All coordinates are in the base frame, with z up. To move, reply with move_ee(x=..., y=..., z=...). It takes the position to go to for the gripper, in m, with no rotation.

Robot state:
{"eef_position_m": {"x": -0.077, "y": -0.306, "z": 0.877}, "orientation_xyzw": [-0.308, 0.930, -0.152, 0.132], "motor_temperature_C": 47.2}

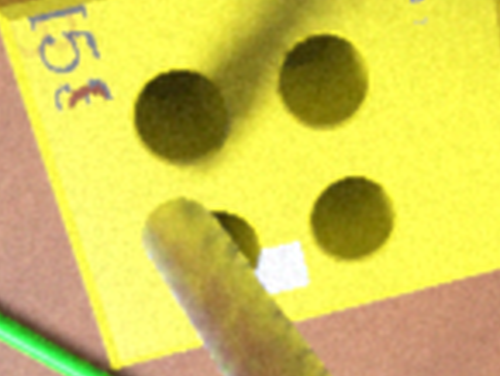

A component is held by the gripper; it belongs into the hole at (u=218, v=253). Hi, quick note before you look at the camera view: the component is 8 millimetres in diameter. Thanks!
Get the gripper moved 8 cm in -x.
move_ee(x=-0.157, y=-0.306, z=0.877)
